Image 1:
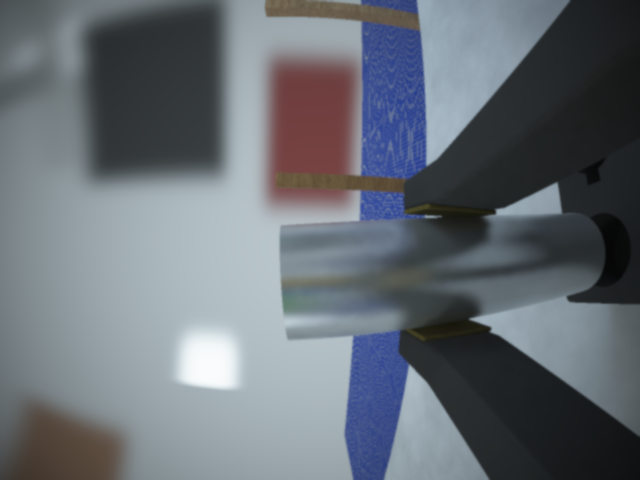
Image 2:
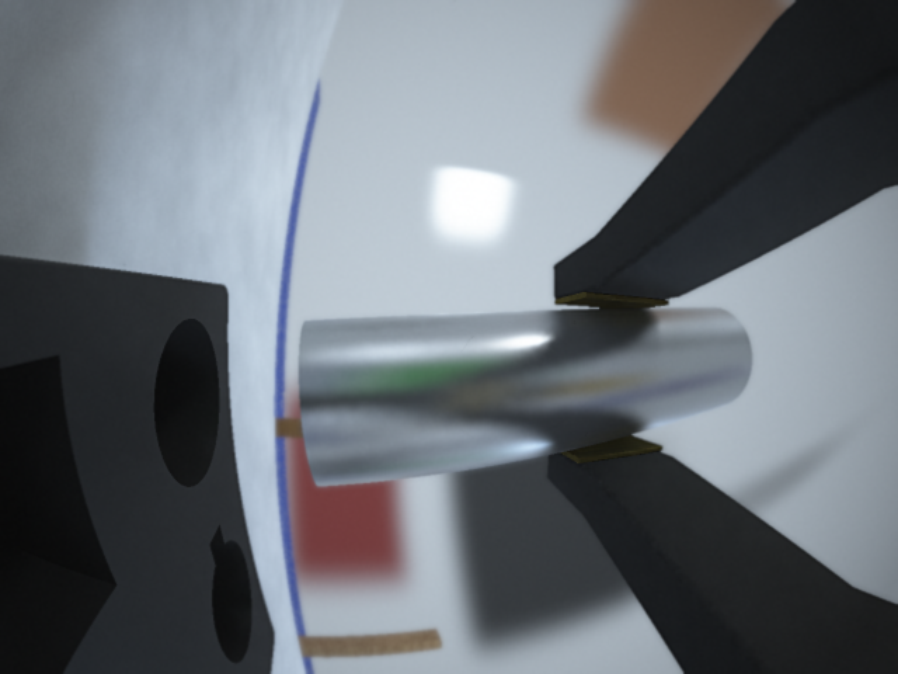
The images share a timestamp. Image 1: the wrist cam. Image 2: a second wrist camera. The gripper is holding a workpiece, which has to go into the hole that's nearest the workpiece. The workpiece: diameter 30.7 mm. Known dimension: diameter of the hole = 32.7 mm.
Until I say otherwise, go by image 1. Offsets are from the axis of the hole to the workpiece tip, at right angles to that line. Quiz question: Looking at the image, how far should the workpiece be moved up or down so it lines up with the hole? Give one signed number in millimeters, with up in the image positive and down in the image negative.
+1 mm
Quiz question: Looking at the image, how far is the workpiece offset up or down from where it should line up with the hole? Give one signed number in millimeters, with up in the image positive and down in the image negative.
-1 mm
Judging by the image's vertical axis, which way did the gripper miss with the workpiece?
Down
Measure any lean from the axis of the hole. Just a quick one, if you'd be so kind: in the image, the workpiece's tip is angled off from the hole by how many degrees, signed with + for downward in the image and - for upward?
-5°
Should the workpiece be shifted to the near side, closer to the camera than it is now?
No
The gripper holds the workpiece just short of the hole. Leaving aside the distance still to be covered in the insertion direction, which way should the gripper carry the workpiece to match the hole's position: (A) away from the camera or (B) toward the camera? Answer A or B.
A
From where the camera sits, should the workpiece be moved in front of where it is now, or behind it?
behind
